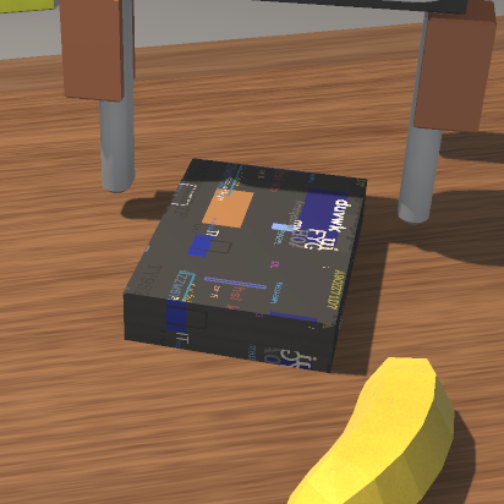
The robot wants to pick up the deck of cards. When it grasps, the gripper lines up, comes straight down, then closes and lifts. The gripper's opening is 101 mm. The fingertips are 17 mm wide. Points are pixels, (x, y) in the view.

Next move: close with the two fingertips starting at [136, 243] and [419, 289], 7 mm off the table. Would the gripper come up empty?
No.
